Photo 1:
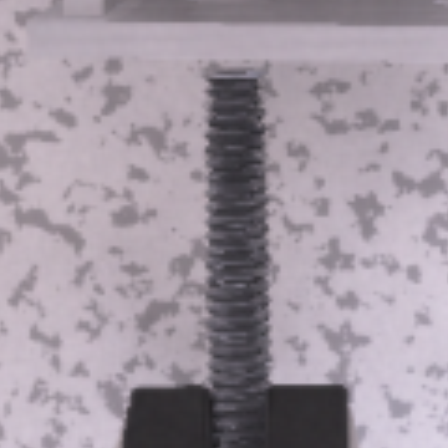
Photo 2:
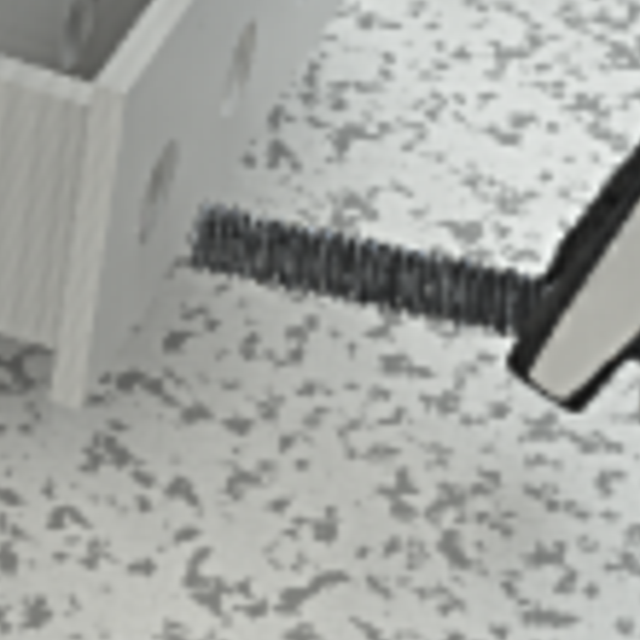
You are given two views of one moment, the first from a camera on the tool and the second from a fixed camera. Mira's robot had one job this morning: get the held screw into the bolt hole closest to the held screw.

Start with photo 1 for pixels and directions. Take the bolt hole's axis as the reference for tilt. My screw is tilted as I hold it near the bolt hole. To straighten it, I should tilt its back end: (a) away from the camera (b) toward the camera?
a

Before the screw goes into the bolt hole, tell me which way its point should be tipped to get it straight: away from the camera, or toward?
Toward

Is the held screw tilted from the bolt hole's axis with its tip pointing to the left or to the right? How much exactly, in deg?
1° left

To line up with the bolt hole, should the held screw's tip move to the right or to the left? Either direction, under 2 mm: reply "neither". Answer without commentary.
neither

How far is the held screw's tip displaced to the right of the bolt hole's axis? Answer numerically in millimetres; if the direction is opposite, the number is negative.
0

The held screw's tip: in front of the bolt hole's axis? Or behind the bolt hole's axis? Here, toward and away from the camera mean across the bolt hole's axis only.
Behind

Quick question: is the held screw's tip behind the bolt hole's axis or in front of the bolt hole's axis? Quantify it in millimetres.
3 mm behind
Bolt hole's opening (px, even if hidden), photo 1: [231, 29]
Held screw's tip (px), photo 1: [235, 69]
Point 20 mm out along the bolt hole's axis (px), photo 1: [231, 257]
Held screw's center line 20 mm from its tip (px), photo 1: [238, 295]
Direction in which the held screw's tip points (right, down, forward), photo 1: [0.00, -0.99, -0.10]
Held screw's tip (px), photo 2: [197, 235]
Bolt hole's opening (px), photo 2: [157, 192]
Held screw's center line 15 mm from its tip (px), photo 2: [374, 273]
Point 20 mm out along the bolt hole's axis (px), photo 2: [390, 264]
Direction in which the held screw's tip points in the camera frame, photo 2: [-0.94, -0.21, 0.28]
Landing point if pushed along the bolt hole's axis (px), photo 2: [153, 221]
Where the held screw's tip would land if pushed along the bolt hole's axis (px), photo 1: [235, 25]

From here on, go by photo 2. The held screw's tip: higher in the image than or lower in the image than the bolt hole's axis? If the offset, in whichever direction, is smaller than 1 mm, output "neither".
Lower

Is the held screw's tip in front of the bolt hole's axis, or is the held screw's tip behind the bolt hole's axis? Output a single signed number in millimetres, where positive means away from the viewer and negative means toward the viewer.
2

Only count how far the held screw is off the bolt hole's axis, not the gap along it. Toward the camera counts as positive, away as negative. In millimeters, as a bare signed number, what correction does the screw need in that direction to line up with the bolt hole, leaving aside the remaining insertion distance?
2
